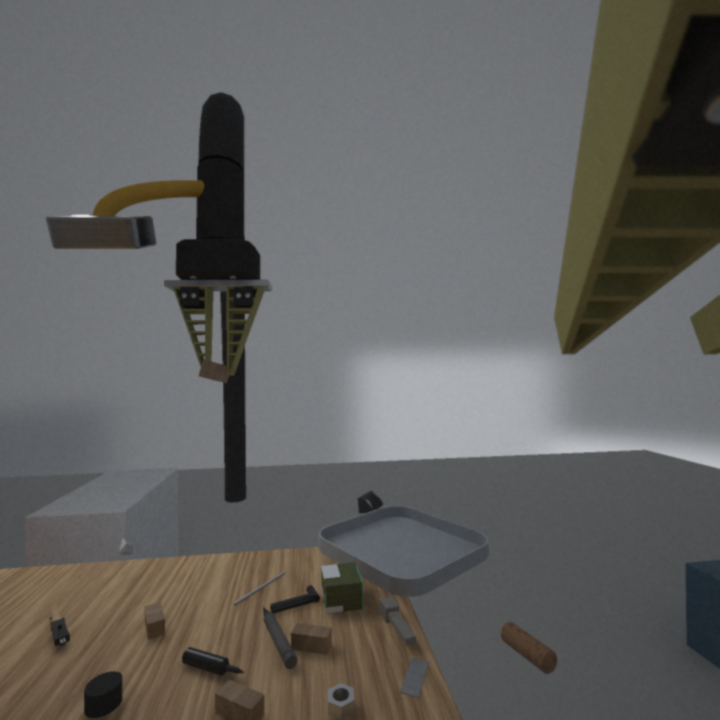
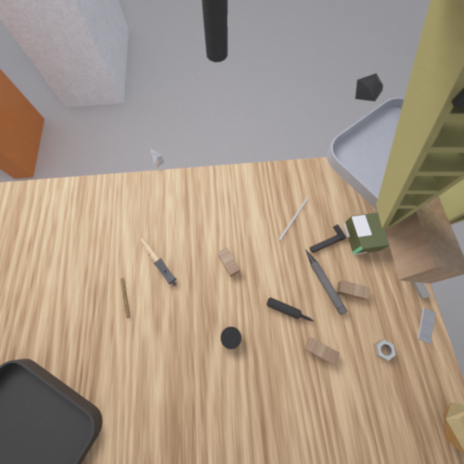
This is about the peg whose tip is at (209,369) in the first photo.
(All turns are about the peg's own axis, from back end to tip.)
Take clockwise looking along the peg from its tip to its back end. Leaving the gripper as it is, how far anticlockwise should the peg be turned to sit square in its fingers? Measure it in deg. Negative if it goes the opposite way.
16
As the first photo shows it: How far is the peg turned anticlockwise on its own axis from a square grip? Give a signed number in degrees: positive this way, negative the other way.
-16
